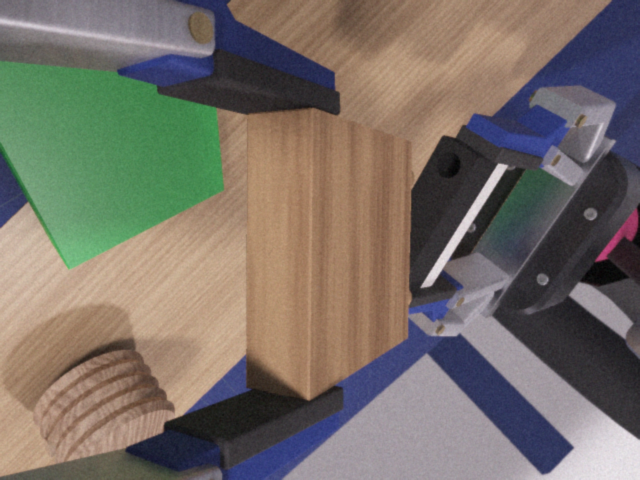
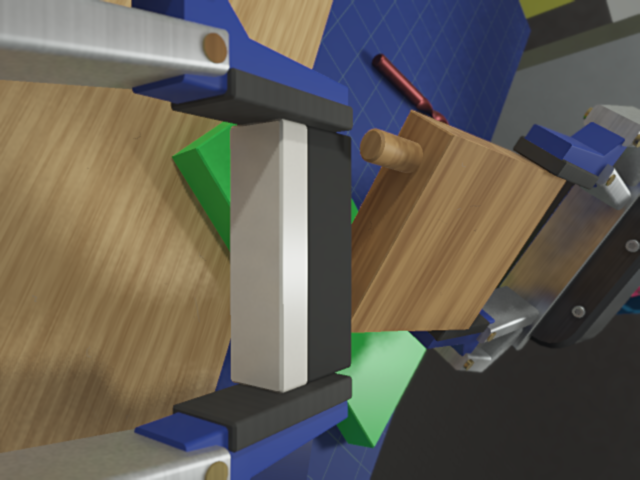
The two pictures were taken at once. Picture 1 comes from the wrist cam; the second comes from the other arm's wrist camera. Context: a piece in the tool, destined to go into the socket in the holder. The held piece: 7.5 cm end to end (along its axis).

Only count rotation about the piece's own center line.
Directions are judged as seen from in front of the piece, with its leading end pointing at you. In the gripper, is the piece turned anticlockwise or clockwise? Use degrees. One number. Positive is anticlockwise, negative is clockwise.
2

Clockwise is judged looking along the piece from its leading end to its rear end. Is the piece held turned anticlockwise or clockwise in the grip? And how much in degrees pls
Anticlockwise, 2°

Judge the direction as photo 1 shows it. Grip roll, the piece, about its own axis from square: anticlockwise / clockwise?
Clockwise
